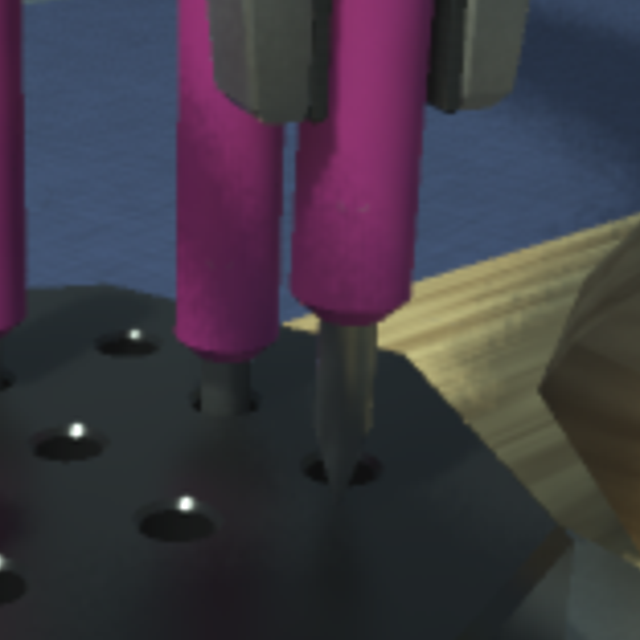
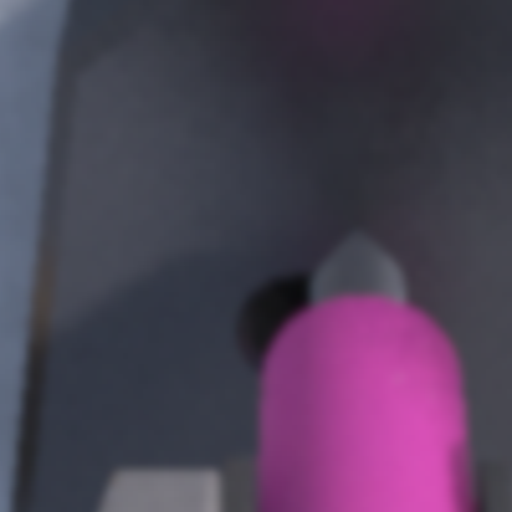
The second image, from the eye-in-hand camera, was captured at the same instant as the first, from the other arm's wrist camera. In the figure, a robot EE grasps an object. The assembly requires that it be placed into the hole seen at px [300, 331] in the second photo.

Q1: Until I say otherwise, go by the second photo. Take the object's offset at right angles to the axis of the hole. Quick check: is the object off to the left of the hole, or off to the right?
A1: It's off to the right.

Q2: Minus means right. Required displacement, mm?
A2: 4 mm

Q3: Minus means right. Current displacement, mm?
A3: -4 mm

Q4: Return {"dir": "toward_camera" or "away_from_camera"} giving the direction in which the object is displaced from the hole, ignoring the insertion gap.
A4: {"dir": "toward_camera"}

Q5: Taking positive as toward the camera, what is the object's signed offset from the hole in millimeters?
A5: +6 mm

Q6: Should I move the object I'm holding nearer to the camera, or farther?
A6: I should move it farther.
